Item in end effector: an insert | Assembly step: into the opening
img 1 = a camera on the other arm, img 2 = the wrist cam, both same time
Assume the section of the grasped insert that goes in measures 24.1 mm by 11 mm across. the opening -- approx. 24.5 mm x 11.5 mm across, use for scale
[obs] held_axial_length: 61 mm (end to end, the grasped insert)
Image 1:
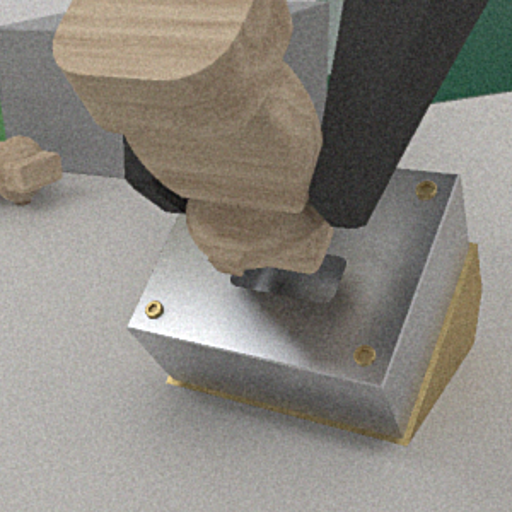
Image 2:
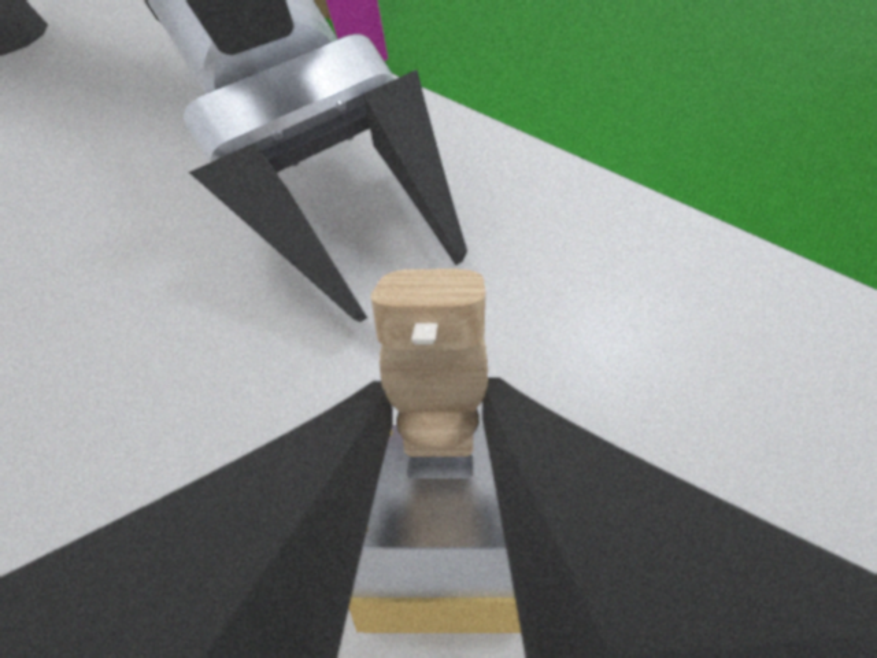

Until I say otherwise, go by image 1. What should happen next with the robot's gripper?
It's lined up and straight, so guide it straight in.
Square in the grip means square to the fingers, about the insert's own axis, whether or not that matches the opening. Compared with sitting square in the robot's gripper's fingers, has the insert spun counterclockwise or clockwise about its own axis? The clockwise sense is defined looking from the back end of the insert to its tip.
clockwise
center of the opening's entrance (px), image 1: [286, 271]
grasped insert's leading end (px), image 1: [273, 244]
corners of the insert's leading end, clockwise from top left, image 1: [233, 215], [334, 230], [316, 275], [215, 257]
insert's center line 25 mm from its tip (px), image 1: [236, 165]
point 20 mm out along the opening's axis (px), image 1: [260, 217]
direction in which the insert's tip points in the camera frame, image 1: [0.34, 0.38, 0.86]
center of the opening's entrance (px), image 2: [440, 465]
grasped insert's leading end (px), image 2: [439, 444]
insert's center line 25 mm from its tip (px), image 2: [436, 389]
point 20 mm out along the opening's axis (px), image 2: [438, 425]
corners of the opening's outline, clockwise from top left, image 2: [410, 452], [473, 452], [473, 478], [405, 478]
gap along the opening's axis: 10.7 mm
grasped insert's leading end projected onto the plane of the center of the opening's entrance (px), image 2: [440, 465]
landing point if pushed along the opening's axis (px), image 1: [286, 271]
